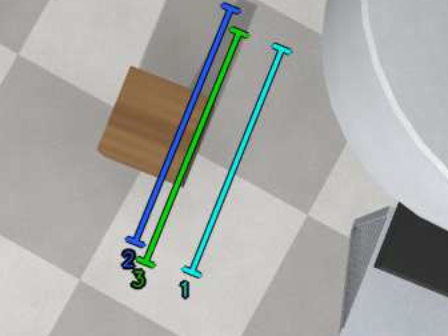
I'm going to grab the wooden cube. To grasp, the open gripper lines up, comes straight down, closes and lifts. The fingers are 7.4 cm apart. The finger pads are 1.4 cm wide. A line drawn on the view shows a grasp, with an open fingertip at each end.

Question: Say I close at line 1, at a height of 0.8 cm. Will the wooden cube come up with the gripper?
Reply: No.
